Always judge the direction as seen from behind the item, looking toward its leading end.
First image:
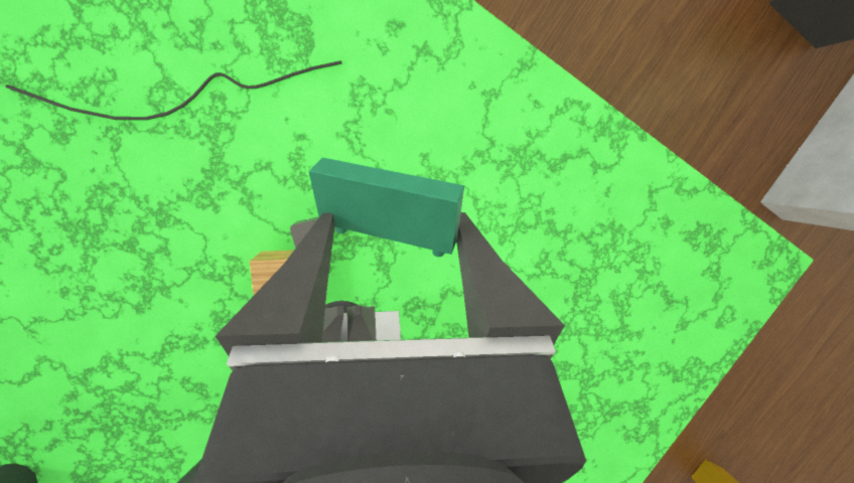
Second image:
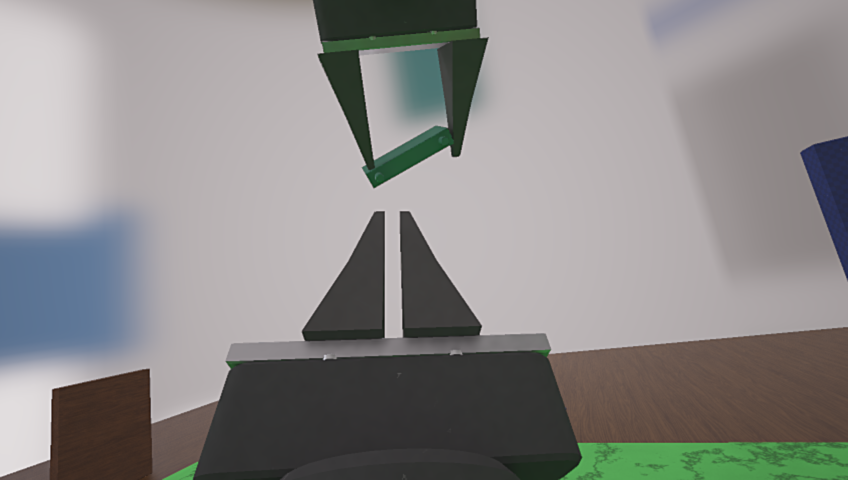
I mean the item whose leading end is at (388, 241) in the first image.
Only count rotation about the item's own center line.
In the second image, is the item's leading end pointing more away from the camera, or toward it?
Toward

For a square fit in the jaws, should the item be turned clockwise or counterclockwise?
Counterclockwise

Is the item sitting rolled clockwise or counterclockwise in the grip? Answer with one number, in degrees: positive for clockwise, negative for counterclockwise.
21
